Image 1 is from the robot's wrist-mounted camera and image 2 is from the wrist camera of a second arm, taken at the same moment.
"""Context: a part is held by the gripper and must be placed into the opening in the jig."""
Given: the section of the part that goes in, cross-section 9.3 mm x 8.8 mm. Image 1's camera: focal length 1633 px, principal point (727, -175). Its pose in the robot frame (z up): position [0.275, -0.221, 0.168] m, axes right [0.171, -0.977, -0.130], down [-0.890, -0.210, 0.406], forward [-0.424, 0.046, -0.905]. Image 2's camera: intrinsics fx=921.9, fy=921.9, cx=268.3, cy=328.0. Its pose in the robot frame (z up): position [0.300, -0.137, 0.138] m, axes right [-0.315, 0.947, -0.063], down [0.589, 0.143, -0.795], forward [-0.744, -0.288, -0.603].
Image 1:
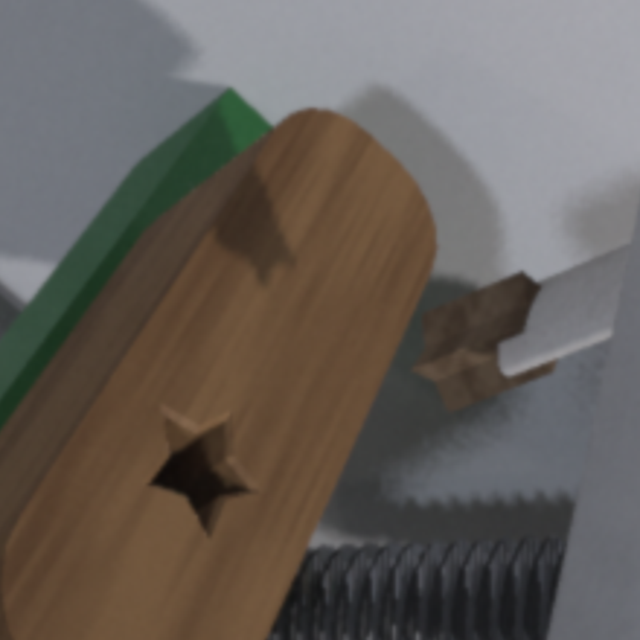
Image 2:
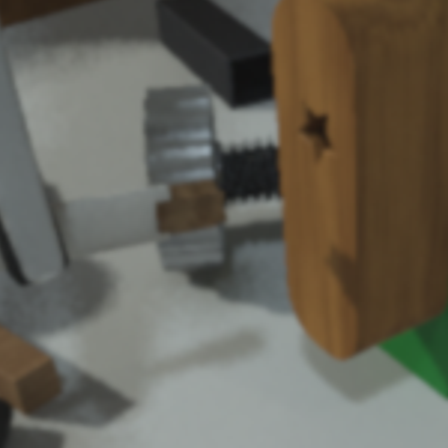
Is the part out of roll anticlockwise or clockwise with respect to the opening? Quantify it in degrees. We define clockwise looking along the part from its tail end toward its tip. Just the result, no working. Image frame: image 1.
0 degrees
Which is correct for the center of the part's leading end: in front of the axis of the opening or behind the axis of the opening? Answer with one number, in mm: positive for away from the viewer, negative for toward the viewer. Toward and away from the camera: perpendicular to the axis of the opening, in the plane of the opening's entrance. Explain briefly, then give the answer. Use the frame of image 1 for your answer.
Image 1: tip at (444, 360), opening at (202, 465)
Image 2: tip at (218, 203), opening at (315, 134)
Let g be the gap along the axis, d the offset away from image 1's camera, and s the offset downward in image 1
s ≈ 4.4 mm
In image 1 it looks 22.1 mm out along the axis: 0.68 g + 0.73 d - 0.01 s = 22.1
In image 2 it looks 5.9 mm across the axis (down is positive): 0.59 d - 0.81 s = 5.9
Solving: g = 15.3 mm, d = 16.0 mm
=> 16.0
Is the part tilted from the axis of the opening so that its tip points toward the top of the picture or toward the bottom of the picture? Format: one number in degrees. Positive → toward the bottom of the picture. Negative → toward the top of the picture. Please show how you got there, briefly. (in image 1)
Tip at (444, 360)
20 mm back along its center line: (605, 295)
If it were straight, that would be at (595, 259)
The difference has a component of 34.6 px toward the bottom of the picture
At about 11.46 px/mm, that's 34.6 / 11.46 = 3.0 mm
Its tail end leans asin(3.0 / 20) = 9° that way, so its tip points toward the top of the picture
=> -9
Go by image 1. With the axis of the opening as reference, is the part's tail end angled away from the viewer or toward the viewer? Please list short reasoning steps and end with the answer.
If it were straight, the part would be seen about 51° from end-on
It's seen about 48° from end-on
Its tail end leans 51 - 48 = 3° toward the viewer, so its tip points away from the viewer
=> toward
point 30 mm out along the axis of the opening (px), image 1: (430, 308)
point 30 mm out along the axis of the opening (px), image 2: (166, 187)
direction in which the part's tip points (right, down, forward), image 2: [0.89, -0.22, 0.40]
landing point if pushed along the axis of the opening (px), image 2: (286, 178)
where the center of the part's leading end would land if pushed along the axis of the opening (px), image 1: (337, 431)
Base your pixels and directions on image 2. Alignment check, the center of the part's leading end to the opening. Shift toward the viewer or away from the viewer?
toward
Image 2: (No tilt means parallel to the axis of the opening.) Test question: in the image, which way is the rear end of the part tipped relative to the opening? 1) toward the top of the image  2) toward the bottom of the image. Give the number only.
1
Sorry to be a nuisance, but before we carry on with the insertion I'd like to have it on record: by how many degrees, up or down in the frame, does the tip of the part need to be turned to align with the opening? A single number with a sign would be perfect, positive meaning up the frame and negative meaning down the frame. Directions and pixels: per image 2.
+9°
